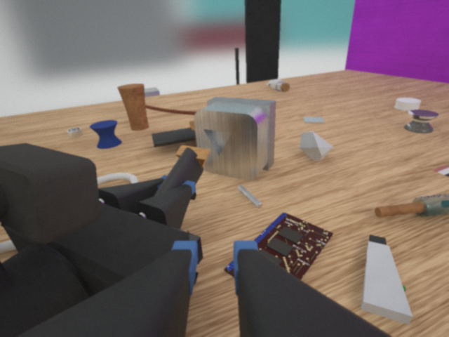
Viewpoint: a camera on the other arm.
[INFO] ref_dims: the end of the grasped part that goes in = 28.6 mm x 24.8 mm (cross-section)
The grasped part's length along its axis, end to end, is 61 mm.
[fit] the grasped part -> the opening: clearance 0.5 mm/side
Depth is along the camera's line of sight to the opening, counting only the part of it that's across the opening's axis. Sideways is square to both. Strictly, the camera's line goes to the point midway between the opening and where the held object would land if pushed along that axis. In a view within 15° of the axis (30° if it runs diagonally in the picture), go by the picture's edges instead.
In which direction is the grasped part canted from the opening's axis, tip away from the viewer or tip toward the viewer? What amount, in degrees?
Toward, 13°
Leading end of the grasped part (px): [199, 153]
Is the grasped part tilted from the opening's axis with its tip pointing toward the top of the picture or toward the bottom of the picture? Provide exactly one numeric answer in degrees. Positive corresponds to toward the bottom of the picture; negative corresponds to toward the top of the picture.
-18
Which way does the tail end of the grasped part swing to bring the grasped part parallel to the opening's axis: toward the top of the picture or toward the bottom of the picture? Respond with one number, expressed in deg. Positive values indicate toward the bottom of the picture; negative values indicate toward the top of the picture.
-18
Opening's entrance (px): [217, 139]
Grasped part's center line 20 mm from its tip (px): [187, 171]
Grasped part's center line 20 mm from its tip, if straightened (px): [185, 163]
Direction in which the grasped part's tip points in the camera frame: [0.39, -0.74, 0.55]
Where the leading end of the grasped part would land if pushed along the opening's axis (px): [217, 139]
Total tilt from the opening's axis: 22°
